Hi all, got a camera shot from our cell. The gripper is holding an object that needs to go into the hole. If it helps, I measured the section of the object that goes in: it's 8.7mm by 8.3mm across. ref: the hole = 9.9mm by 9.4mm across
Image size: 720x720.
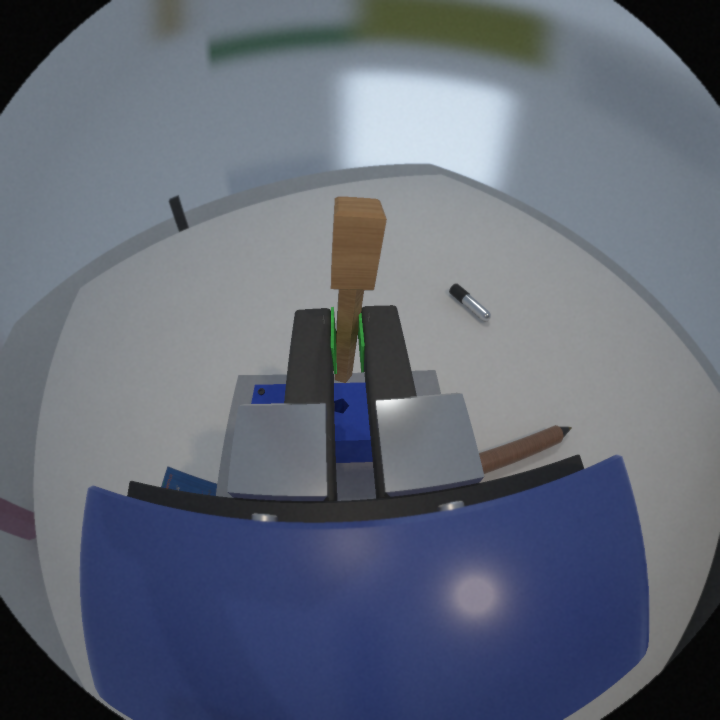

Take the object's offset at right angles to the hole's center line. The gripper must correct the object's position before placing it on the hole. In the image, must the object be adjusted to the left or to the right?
To the left
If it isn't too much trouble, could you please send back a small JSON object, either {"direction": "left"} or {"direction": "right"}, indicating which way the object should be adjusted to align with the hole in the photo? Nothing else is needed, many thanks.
{"direction": "left"}
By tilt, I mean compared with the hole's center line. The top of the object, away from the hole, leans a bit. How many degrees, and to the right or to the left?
5° to the right
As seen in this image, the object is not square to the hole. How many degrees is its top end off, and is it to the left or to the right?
5 degrees, to the right
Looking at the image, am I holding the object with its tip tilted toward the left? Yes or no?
Yes
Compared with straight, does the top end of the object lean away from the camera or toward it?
toward
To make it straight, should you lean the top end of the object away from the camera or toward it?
away
